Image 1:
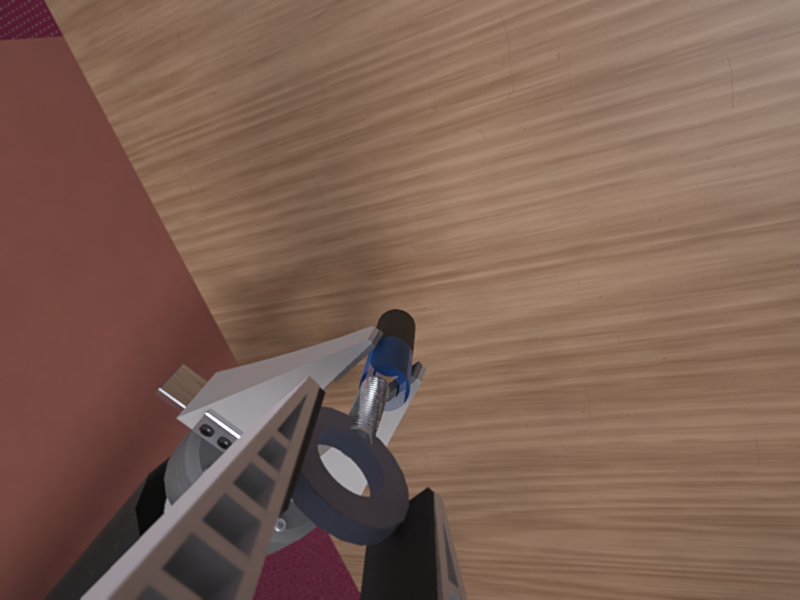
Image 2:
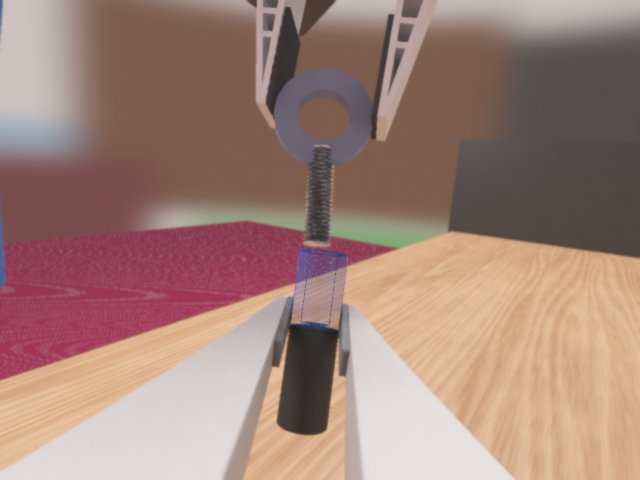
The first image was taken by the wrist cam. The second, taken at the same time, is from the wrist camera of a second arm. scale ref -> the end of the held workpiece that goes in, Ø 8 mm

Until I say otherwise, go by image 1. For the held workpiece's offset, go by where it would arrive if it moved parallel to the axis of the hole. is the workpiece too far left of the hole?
yes
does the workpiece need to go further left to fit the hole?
no
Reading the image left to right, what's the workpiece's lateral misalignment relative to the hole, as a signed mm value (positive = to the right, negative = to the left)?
-2.4 mm
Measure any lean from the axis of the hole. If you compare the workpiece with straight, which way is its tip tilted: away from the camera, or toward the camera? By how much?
Away from the camera, 2.8 degrees
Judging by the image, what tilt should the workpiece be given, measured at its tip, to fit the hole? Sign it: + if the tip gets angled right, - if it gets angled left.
-3.5°
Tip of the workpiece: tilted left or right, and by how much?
Right by 3.5°
